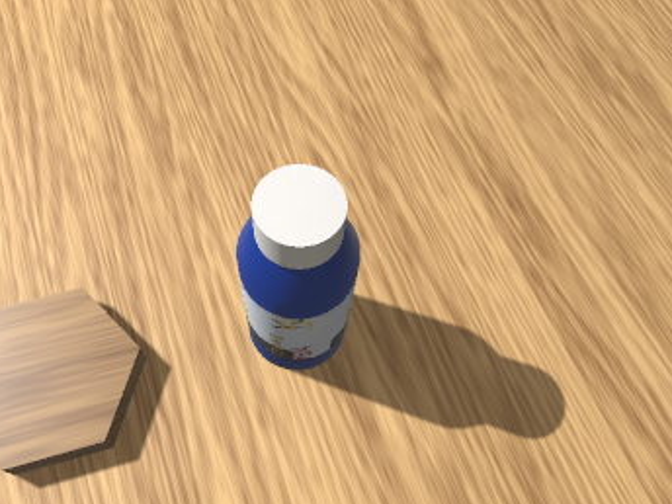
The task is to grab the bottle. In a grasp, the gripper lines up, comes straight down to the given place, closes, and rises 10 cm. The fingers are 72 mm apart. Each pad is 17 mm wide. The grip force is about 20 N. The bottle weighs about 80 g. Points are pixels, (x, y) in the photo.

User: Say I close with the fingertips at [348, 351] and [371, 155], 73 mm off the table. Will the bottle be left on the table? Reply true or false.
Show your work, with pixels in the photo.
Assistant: Way in: clear.
The fingers overlap it by 25 mm from their tips.
They meet a corner or a slope.
That's too steep for friction to hold.
Answer: true
